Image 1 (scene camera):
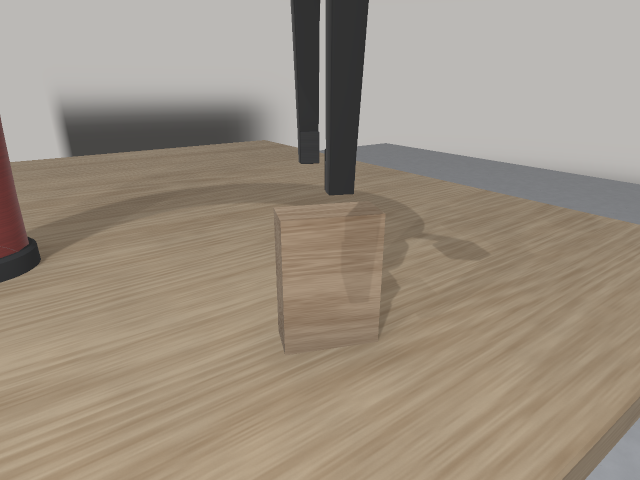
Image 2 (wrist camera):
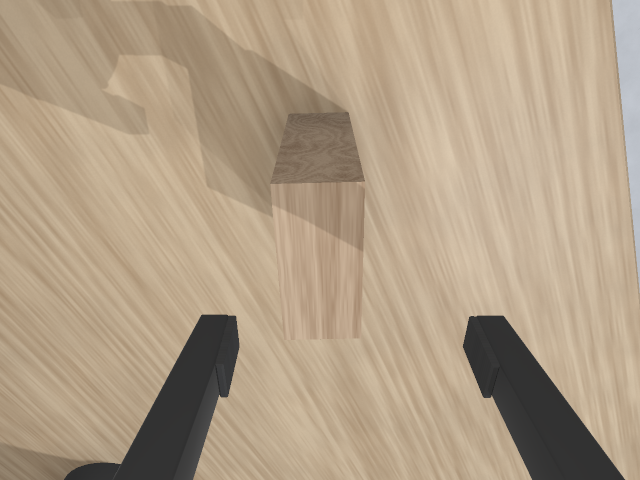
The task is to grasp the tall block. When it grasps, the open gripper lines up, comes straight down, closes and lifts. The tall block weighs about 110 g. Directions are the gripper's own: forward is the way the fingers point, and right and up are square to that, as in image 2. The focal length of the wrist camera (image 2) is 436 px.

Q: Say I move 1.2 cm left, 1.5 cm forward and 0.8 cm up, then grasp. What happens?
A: The fingers miss it, and close on air.

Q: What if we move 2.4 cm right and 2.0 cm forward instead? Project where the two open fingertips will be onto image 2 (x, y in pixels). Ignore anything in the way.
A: (316, 291) and (517, 292)

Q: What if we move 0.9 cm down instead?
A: (240, 351) and (460, 351)
